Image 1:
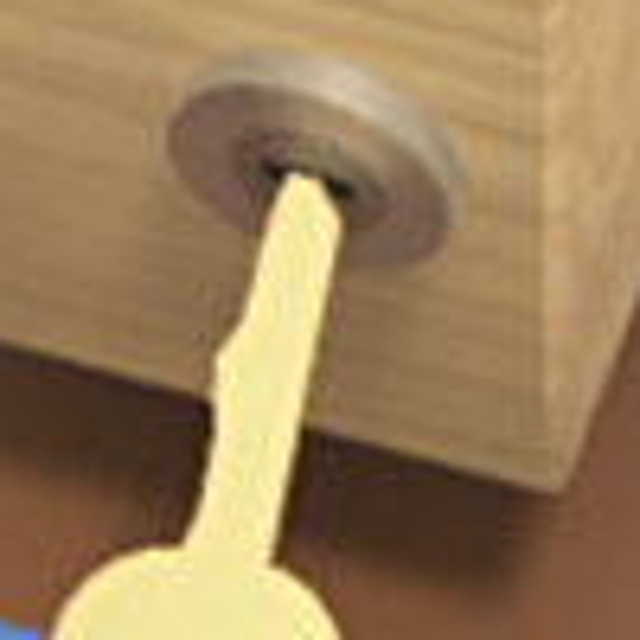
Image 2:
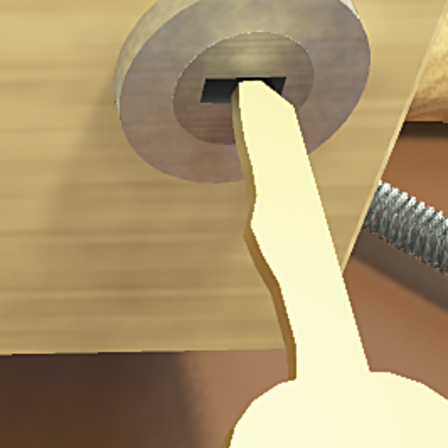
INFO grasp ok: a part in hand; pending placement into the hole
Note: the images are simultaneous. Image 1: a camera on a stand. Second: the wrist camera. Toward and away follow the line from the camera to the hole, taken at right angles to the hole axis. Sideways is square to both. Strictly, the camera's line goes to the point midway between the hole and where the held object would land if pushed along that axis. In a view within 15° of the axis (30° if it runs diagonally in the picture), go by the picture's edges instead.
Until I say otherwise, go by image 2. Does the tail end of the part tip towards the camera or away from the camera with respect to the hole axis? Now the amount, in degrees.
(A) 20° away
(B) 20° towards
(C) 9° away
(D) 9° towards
A
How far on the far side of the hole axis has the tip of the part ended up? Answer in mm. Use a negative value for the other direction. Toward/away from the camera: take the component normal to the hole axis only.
-0.6
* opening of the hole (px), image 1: (307, 180)
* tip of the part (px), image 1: (304, 181)
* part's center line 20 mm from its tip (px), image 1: (248, 442)
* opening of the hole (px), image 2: (242, 90)
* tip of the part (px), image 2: (245, 88)
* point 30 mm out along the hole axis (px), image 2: (323, 332)
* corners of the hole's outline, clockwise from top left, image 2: (205, 78), (286, 76), (278, 102), (199, 103)
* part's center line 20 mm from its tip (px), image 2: (299, 285)
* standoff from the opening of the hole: 0.6 mm
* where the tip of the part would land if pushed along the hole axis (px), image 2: (244, 84)
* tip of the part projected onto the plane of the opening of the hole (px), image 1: (307, 175)
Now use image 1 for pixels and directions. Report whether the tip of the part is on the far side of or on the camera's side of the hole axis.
camera's side
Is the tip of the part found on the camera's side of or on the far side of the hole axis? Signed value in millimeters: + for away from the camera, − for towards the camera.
-0.6
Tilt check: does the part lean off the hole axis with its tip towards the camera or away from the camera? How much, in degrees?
17° towards
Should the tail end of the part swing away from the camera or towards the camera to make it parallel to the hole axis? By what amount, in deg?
17° towards
